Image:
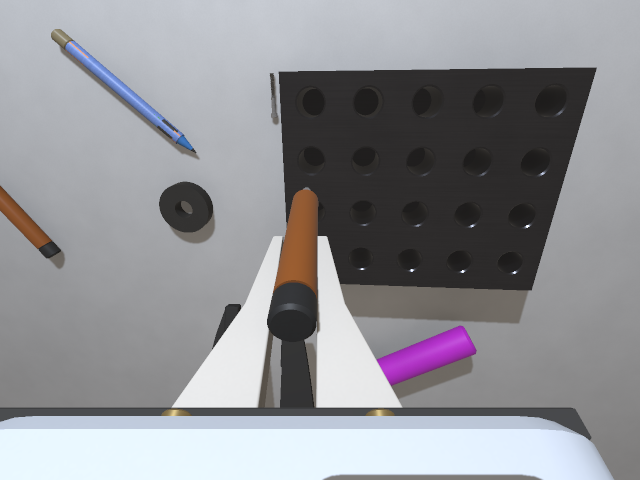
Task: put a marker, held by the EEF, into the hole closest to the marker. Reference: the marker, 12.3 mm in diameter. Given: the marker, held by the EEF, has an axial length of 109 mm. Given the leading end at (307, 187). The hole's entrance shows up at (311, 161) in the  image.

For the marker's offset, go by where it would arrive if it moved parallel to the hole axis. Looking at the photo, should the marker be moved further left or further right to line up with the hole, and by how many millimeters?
Further left, 1.1 mm
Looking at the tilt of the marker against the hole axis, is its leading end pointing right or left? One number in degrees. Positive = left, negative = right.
4.5
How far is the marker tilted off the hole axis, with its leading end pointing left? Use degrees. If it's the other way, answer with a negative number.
4.5
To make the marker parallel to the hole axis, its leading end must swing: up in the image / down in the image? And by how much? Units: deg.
3.6° down
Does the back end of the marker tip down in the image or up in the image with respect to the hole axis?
Down
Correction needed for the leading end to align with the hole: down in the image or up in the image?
Up
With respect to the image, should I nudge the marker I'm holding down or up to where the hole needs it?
up
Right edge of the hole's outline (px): (324, 161)
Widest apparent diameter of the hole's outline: 26 px
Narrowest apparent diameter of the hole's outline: 25 px
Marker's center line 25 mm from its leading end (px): (305, 203)
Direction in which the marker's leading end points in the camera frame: [0.00, -0.46, 0.89]
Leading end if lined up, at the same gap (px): (304, 172)
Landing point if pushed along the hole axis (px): (313, 173)
